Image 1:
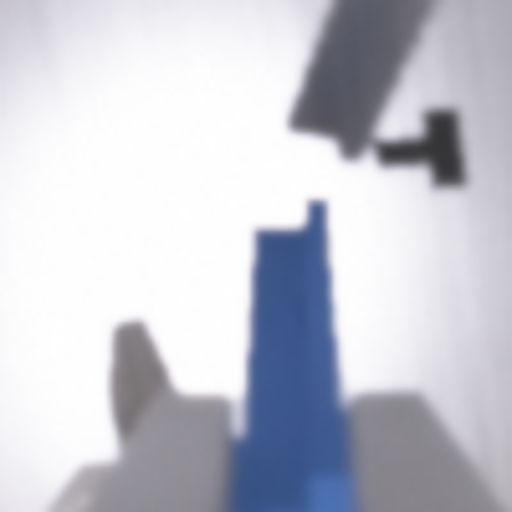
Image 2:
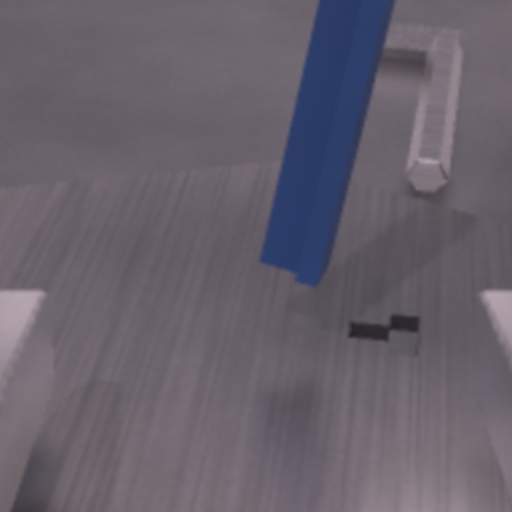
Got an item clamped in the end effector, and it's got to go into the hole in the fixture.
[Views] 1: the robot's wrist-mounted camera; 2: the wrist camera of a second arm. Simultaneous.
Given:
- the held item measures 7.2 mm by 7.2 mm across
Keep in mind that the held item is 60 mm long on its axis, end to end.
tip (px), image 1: (290,234)
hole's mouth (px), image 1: (418,151)
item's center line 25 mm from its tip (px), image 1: (290,332)
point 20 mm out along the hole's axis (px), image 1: (402,261)
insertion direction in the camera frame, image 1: [0.12, -0.54, 0.83]
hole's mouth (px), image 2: (384,333)
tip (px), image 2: (291,268)
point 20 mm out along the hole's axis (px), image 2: (400,183)
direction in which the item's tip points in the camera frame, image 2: [-0.21, 0.90, 0.38]
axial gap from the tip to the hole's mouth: 0.93 cm
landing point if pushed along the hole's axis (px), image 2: (288,335)
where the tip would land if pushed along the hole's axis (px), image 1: (302,185)
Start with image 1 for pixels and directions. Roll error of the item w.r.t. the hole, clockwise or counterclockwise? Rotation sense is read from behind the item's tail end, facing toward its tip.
clockwise
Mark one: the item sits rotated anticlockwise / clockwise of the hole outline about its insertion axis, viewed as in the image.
clockwise
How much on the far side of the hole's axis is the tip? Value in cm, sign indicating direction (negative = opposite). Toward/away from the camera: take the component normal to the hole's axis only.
0.57
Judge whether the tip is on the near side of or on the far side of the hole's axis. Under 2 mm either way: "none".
far side
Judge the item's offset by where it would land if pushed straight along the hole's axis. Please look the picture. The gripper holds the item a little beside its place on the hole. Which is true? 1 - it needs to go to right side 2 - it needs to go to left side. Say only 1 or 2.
1
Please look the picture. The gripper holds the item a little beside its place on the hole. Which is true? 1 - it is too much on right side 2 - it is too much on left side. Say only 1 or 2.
2
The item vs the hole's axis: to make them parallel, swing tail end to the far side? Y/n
yes
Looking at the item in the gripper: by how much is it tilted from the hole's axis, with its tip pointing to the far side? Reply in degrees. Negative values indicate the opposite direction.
13
